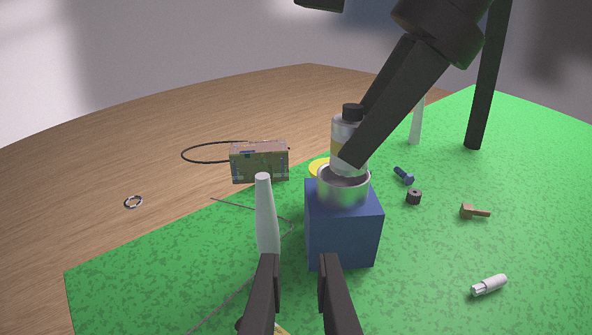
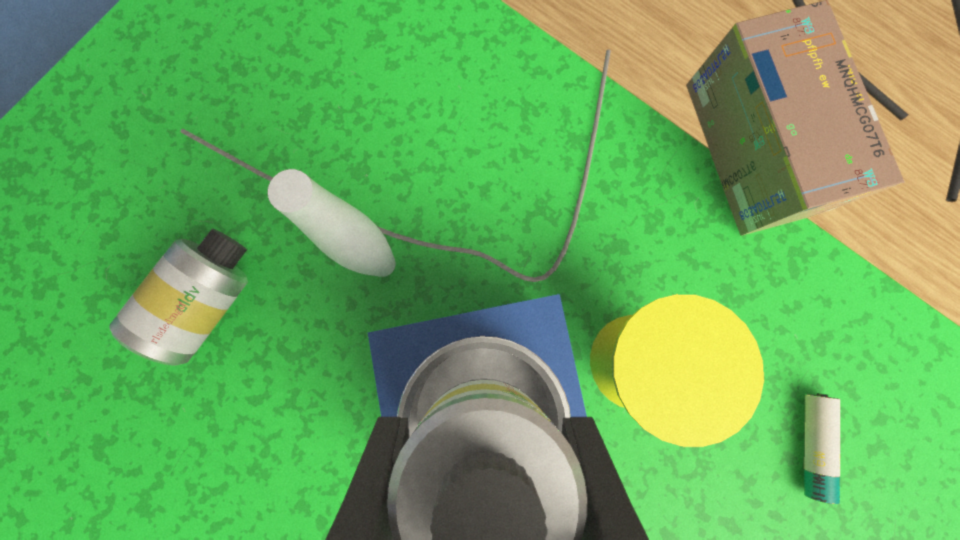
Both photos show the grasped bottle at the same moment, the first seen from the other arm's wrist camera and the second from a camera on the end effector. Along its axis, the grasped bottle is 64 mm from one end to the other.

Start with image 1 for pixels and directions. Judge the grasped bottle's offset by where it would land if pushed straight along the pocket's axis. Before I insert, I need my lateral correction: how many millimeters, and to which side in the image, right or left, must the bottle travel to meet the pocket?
4 mm, left
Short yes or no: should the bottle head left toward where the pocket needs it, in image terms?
Yes
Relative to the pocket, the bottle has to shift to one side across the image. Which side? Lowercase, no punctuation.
left
